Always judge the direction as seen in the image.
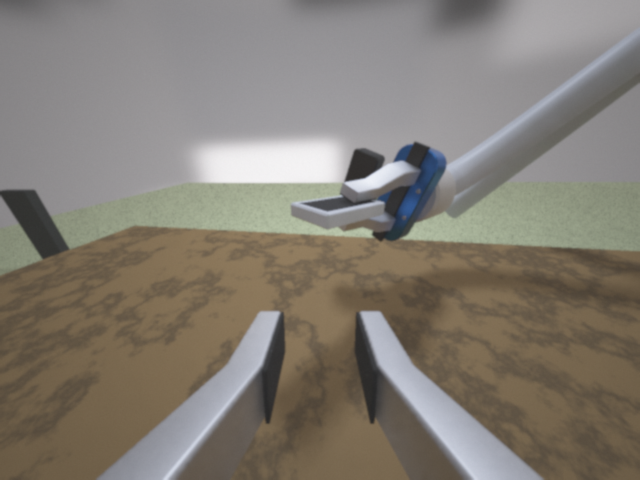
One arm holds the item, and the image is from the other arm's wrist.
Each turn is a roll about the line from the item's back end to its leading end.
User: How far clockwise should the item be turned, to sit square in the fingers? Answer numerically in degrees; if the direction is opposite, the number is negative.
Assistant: 18.9
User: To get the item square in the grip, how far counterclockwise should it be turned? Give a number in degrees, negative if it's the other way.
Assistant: -18.9
